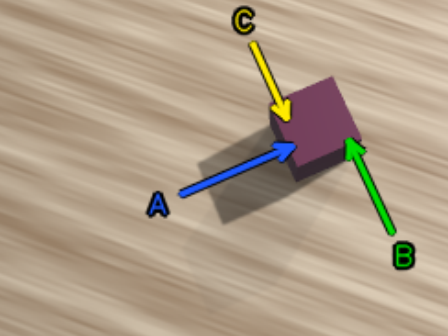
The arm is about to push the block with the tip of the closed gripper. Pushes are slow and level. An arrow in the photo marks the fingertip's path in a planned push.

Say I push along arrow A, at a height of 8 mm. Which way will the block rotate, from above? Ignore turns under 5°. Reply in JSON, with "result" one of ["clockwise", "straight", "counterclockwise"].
{"result": "straight"}
